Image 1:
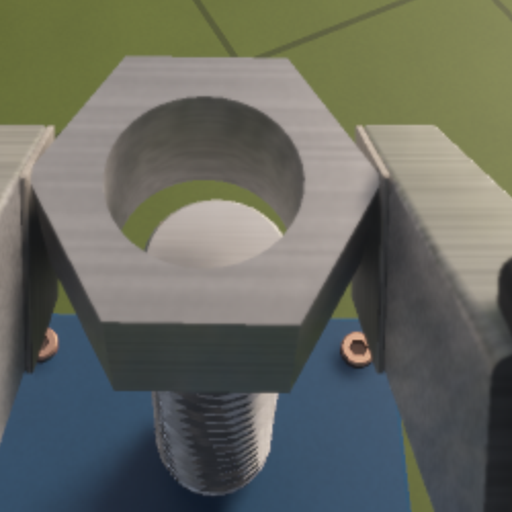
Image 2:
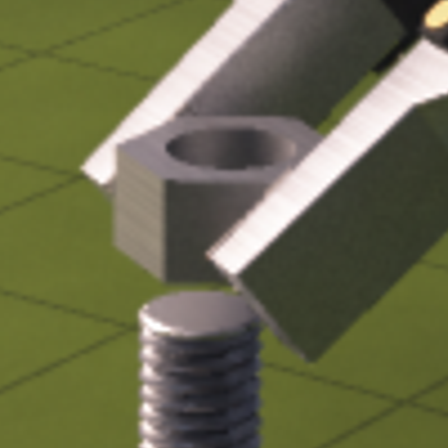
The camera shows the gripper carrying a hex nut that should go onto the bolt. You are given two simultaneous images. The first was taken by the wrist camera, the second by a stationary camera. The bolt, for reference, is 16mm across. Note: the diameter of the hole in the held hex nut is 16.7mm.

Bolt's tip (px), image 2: (201, 310)
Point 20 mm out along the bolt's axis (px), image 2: (201, 160)
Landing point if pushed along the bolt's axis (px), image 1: (204, 295)
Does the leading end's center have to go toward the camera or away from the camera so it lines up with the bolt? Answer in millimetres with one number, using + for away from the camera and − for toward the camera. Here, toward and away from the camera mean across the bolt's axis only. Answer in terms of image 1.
3.5
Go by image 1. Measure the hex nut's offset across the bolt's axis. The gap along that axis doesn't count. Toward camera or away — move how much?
3.5 mm away from the camera.
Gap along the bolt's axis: 7.9 mm
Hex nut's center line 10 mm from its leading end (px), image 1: (204, 199)
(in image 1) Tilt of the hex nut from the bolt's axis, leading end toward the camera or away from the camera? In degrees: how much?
0°
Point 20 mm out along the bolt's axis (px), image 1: (218, 151)
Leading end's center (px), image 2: (230, 250)
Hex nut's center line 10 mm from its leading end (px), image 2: (230, 175)
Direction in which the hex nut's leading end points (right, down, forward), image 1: [0.00, 0.66, 0.75]
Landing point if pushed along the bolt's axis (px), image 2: (229, 309)
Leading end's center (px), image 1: (204, 256)
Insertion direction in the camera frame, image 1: [0.00, 0.66, 0.75]
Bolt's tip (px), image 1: (216, 263)
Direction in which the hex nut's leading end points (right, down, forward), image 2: [-0.01, 0.99, 0.17]
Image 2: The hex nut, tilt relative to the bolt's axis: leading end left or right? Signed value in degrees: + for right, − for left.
0
